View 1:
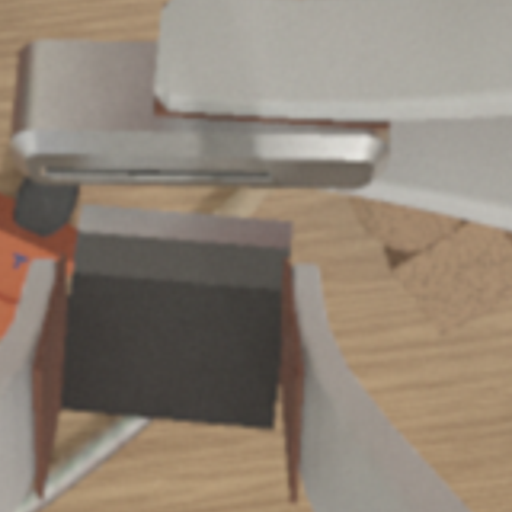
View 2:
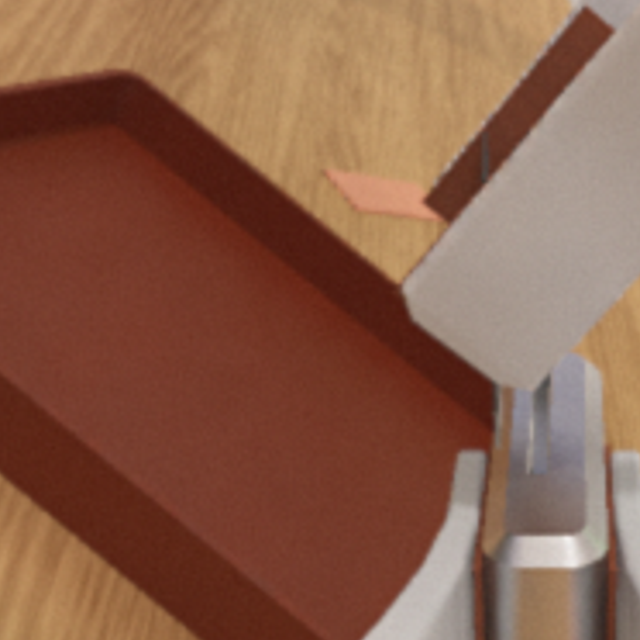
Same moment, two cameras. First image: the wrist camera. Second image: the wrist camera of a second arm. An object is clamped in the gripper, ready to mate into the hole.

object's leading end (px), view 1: (187, 213)
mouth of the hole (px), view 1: (157, 174)
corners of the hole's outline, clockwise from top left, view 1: (43, 169), (270, 173), (269, 179), (44, 175)
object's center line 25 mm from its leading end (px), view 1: (165, 390)
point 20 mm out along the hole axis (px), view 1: (152, 314)
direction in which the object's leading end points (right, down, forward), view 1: [0.11, -0.91, 0.41]
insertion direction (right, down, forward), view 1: [0.01, -0.90, 0.44]
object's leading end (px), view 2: (498, 401)
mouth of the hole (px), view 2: (541, 411)
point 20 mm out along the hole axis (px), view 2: (539, 252)
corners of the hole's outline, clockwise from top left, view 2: (536, 359), (550, 359), (546, 472), (530, 472)
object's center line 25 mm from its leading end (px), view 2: (486, 187)
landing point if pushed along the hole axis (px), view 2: (499, 426)
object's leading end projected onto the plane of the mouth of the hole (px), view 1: (187, 191)
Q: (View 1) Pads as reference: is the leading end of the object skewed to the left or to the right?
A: right
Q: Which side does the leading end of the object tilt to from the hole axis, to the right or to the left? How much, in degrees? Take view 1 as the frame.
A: right, 5°
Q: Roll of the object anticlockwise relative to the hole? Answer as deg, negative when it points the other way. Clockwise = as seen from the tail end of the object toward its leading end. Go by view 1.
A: 3
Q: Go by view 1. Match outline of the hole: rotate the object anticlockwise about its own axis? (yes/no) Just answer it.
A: no
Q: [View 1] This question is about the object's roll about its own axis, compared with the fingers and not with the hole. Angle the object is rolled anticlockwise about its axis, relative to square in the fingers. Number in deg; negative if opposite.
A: 3
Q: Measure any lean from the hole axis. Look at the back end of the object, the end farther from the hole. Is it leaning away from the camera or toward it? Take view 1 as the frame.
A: Away
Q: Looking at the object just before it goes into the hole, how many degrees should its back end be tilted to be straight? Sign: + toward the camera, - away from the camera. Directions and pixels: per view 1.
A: +2°
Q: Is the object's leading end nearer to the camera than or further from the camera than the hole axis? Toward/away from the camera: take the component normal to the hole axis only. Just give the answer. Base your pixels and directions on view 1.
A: further
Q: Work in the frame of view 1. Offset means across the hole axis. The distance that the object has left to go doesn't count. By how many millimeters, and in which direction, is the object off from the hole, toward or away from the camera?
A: 4.7 mm away from the camera
